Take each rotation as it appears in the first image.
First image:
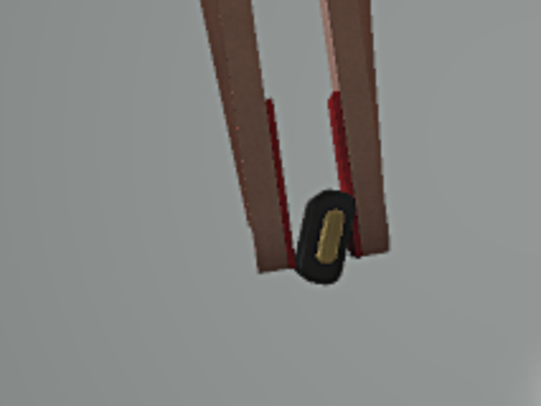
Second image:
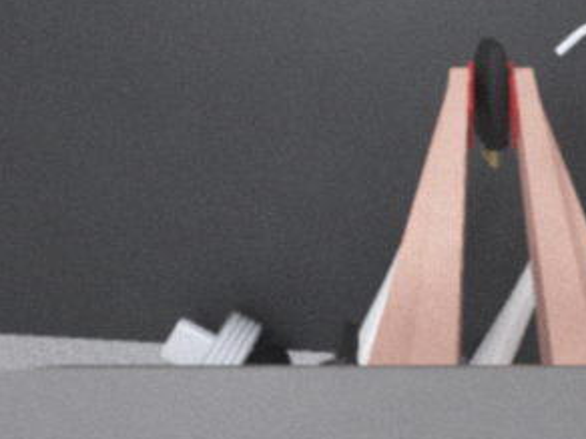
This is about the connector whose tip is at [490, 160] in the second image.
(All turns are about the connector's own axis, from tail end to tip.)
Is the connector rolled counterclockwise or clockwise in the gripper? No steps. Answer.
Clockwise
